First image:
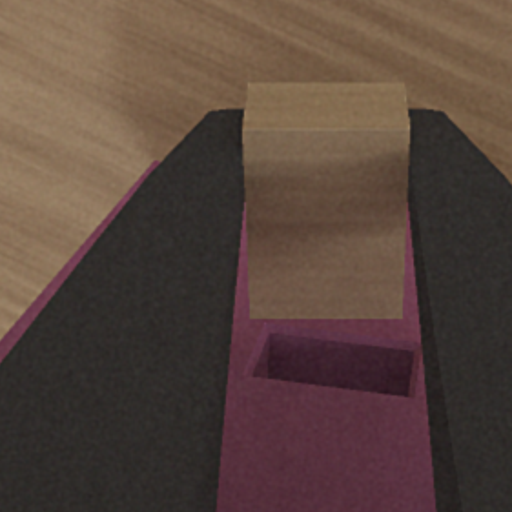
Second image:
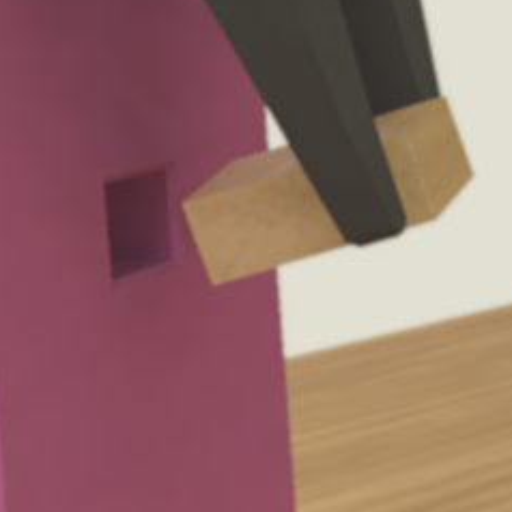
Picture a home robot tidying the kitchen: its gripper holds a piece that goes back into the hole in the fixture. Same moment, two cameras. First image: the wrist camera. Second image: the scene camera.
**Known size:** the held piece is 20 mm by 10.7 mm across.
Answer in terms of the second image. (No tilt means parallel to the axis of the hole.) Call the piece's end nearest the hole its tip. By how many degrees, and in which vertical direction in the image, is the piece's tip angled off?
13° down
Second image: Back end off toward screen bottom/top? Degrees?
Toward screen top, 13°
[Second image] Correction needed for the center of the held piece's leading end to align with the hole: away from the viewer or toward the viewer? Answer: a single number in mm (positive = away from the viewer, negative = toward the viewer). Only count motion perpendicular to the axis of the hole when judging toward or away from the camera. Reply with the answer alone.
-2
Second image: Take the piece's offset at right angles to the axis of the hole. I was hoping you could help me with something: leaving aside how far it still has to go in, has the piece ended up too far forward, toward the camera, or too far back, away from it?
back
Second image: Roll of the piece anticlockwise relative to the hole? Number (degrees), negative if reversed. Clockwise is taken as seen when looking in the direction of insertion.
10
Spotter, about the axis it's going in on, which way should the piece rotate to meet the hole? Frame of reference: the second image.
Clockwise
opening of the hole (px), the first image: (335, 358)
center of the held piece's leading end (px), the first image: (326, 291)
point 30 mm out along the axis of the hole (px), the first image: (345, 152)
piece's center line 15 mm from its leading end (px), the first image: (326, 201)
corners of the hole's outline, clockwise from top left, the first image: (269, 326), (415, 345), (407, 393), (250, 372)
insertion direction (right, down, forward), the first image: [-0.04, 0.97, 0.23]
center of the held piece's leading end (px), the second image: (221, 222)
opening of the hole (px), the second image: (144, 223)
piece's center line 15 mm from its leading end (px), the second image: (331, 189)
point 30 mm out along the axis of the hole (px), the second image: (372, 214)
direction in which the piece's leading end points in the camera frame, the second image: [-0.91, 0.26, 0.33]
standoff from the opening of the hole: 10 mm
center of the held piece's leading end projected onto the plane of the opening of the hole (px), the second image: (149, 225)
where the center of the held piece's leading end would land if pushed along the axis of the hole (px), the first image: (323, 355)
